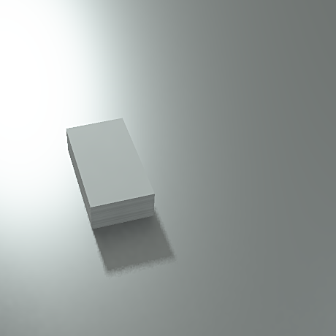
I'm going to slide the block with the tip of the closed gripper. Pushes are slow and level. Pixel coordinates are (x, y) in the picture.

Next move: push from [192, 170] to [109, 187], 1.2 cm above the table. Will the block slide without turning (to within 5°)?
No
